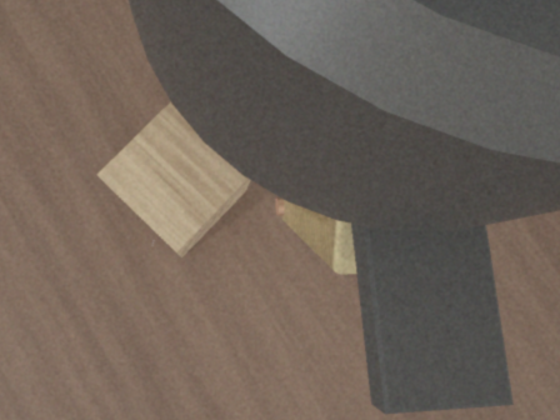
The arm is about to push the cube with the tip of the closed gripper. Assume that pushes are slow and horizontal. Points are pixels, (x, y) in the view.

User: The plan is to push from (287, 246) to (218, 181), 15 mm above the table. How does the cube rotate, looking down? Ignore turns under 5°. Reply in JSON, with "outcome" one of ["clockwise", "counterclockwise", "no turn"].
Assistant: {"outcome": "counterclockwise"}
